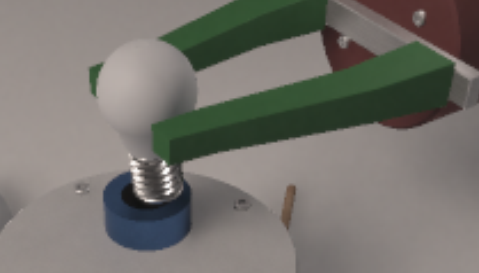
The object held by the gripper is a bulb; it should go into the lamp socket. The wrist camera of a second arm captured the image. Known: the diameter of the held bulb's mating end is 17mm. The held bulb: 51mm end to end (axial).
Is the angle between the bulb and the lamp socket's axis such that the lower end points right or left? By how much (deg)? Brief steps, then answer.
Lower end at (158, 189)
50 mm back along its center line: (142, 49)
If it were straight, that would be at (155, 49)
The difference has a component of 12.8 px left
At about 3.43 px/mm, that's 12.8 / 3.43 = 3.7 mm
Its back end leans asin(3.7 / 50) = 4° that way, so its lower end points right
Answer: right, 4°
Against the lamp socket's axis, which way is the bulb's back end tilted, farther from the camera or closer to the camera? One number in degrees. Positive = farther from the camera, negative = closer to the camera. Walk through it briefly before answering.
Lower end at (158, 189)
50 mm back along its center line: (142, 49)
If it were straight, that would be at (155, 49)
The difference has a component of 0.9 px farther from the camera
At about 1.65 px/mm, that's 0.9 / 1.65 = 0.5 mm
Its back end leans asin(0.5 / 50) = 1° that way, so its lower end points closer to the camera
Answer: 1
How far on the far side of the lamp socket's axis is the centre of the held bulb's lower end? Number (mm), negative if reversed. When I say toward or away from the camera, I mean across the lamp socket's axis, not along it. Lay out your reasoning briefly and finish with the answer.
Lower end at (158, 189), lamp socket at (147, 194)
Gap along the axis ≈ 2.1 mm
Pushed straight in, it lands at (158, 194)
Its miss has a component of 0.6 px closer to the camera
Scale that way ≈ 1.8 px/mm
Offset = 0.6 / 1.8 = 0.3 mm
Answer: -0.3
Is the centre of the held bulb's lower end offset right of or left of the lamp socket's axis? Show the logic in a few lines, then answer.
Lower end at (158, 189), lamp socket at (147, 194)
Gap along the axis ≈ 2.1 mm
Pushed straight in, it lands at (158, 194)
Its miss has a component of 11.7 px right
Scale that way ≈ 3.03 px/mm
Offset = 11.7 / 3.03 = 3.9 mm
Answer: right
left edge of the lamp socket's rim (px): (120, 194)
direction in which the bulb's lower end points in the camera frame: [0.10, 0.74, 0.67]
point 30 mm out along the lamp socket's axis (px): (144, 114)
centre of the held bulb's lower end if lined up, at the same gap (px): (147, 188)
